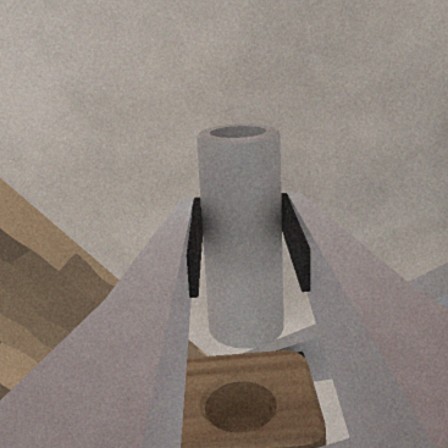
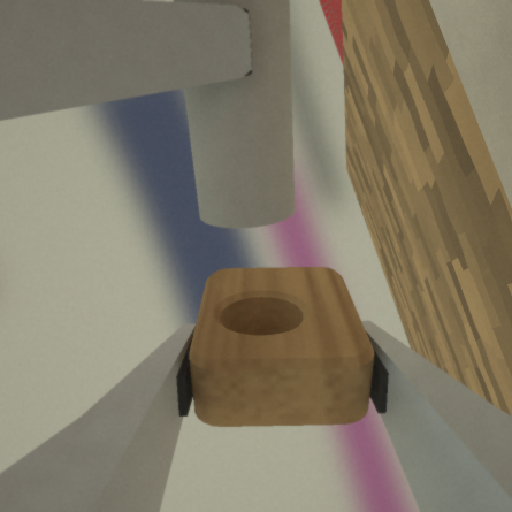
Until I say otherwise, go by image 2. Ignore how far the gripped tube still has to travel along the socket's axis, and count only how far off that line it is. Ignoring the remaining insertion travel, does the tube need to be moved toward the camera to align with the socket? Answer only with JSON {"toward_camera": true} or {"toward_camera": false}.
{"toward_camera": false}
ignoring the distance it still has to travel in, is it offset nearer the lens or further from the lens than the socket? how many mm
nearer the lens, 3.6 mm
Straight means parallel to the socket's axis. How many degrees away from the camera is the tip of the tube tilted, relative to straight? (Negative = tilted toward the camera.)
2°
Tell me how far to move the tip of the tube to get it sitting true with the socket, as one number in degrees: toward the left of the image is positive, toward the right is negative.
3°
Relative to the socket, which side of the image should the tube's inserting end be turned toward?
Left
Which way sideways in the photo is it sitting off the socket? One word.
left
